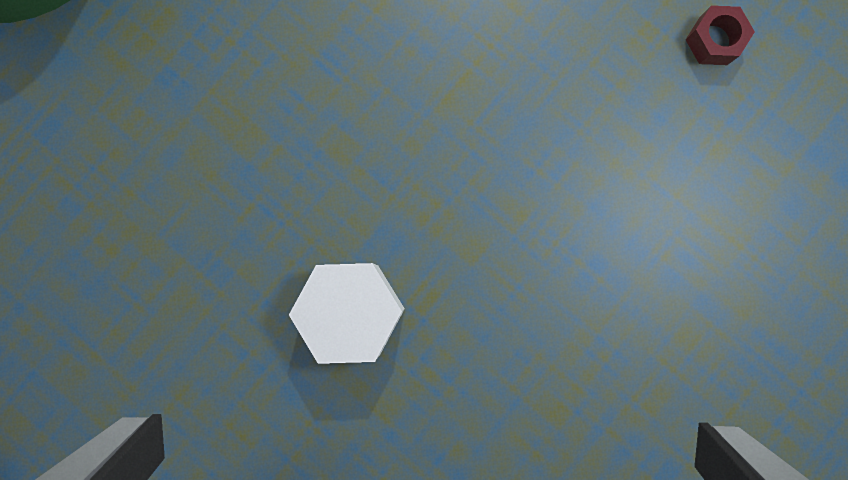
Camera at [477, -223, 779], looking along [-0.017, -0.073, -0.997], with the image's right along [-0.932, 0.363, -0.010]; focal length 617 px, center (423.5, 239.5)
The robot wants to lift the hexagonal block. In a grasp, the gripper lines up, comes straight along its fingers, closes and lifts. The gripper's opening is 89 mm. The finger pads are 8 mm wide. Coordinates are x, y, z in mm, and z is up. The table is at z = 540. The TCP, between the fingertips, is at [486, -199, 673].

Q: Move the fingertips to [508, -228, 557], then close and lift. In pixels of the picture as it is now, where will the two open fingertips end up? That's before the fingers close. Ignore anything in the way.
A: [219, 305] and [468, 308]

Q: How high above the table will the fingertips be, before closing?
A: 17 mm

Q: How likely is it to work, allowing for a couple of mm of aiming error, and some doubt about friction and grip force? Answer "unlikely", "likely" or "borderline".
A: likely
